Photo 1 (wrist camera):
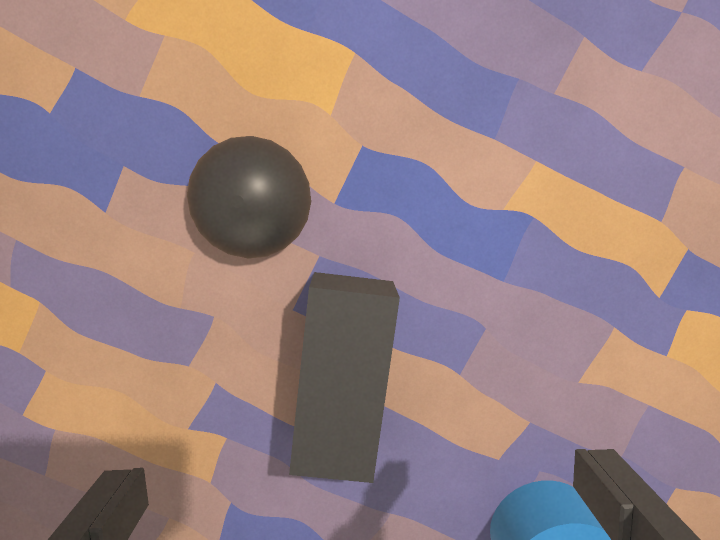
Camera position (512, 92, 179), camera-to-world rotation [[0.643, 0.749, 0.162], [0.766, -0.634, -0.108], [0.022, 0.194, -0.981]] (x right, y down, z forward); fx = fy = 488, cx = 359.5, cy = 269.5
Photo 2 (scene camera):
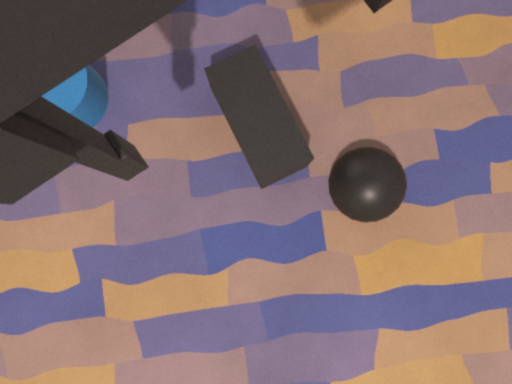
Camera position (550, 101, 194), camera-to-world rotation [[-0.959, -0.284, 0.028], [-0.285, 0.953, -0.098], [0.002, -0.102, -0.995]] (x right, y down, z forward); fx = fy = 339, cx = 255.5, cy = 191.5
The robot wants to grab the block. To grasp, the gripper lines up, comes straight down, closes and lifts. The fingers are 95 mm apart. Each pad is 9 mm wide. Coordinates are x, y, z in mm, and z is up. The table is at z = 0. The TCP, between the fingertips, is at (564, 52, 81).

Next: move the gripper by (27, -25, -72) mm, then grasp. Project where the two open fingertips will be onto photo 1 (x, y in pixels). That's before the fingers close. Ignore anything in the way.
(227, 453) and (475, 443)

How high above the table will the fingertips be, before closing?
9 mm

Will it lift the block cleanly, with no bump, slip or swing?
Yes.
